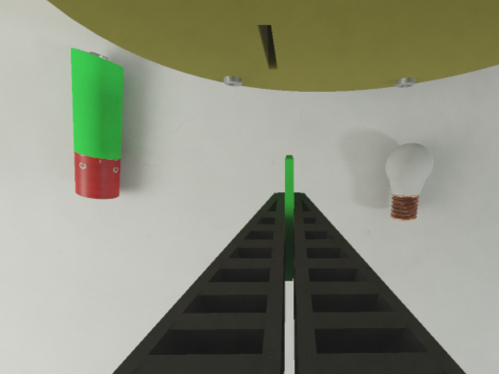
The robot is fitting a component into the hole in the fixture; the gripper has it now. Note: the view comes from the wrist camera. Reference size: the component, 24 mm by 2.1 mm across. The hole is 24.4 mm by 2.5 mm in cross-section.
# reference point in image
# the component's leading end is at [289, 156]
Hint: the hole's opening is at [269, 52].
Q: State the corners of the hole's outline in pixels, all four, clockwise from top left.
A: [257, 24], [271, 25], [277, 69], [268, 69]
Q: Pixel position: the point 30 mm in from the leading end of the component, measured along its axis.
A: [289, 255]
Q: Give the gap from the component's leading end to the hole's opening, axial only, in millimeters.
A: 22.8 mm
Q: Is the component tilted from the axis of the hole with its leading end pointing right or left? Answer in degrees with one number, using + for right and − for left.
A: 0
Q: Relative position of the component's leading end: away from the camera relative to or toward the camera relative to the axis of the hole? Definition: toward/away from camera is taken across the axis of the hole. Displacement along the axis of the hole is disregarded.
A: Away
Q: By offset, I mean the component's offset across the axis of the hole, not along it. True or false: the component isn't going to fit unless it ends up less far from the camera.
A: True
